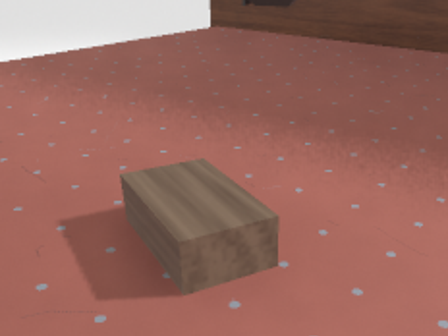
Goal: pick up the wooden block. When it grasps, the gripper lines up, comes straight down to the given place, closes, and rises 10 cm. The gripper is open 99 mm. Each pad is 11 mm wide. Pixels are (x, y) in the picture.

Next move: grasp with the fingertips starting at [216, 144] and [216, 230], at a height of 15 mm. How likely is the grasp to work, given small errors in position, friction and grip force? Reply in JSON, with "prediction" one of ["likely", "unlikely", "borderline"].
{"prediction": "unlikely"}
